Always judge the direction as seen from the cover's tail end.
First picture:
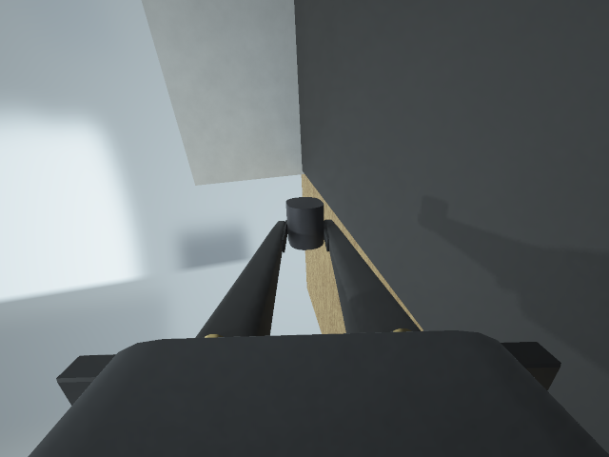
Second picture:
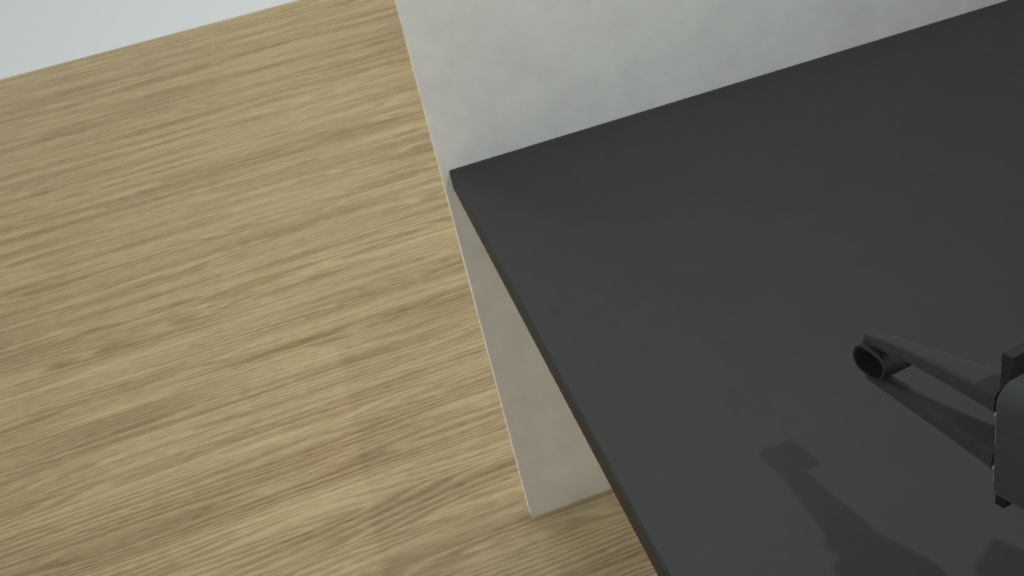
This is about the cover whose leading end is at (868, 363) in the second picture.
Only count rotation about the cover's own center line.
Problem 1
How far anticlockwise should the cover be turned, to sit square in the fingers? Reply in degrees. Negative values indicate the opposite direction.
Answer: -11
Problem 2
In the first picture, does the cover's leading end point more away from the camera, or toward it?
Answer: Away
